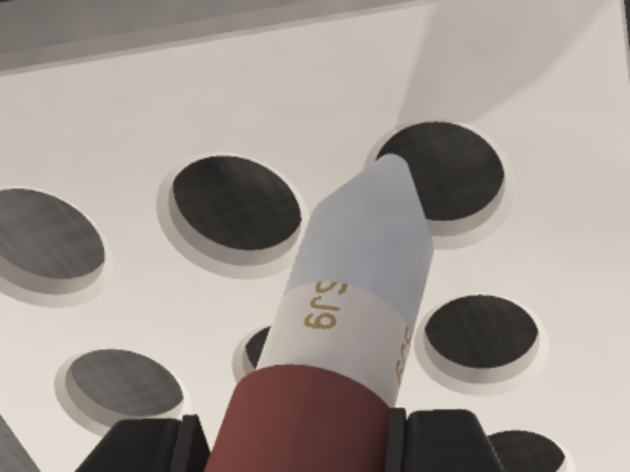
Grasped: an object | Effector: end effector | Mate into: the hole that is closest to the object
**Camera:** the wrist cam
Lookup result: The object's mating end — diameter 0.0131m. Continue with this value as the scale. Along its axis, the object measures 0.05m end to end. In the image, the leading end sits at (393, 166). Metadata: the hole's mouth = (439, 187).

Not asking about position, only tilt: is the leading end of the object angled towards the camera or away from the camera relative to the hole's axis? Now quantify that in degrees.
Towards, 8 degrees
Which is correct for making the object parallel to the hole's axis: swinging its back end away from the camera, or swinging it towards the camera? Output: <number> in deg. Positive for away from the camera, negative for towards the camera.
-8
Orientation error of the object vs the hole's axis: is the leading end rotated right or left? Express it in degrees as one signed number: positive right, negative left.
+8
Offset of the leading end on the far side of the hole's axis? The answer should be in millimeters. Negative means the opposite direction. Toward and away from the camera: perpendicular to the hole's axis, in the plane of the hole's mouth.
-2.9
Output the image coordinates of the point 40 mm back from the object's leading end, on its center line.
(306, 455)
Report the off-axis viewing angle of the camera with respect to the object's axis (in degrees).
41 degrees
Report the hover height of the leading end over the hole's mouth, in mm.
1.4 mm
